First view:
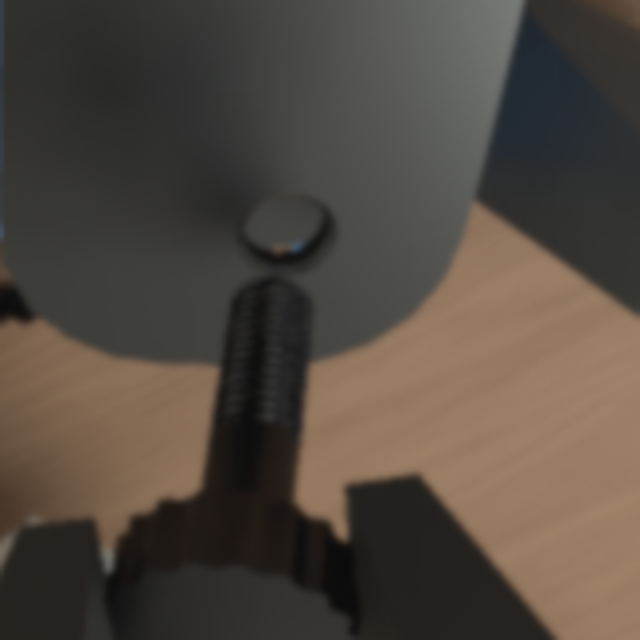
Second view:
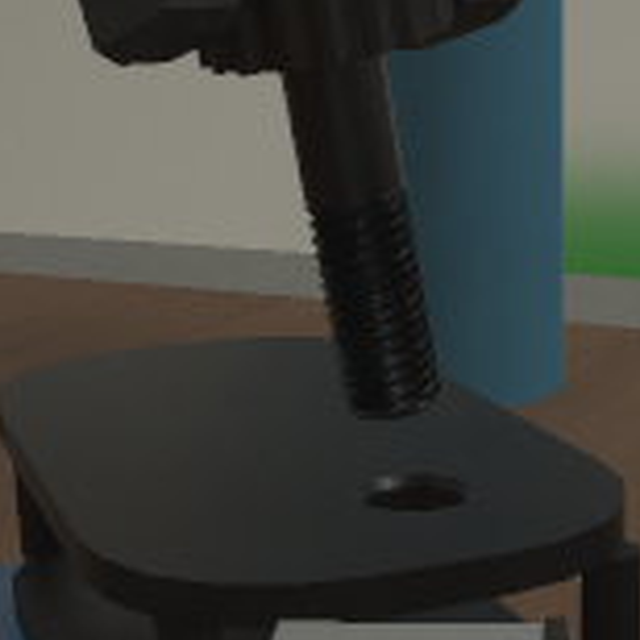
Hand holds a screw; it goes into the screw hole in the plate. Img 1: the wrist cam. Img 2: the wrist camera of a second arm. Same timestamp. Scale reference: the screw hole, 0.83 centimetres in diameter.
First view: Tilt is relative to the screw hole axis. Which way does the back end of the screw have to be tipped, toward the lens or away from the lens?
Toward the lens

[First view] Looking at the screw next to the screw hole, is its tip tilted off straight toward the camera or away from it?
Its tip is tilted off toward the camera.

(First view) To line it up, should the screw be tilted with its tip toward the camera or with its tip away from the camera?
Tilt it 2° with its tip away from the camera.

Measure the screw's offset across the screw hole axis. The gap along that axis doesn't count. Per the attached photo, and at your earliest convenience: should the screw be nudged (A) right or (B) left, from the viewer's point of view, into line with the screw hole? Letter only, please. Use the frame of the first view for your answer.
A

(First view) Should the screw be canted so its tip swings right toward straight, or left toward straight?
Left

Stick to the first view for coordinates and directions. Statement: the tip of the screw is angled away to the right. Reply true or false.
true

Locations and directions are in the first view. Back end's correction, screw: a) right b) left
a

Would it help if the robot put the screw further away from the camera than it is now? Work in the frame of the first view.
No
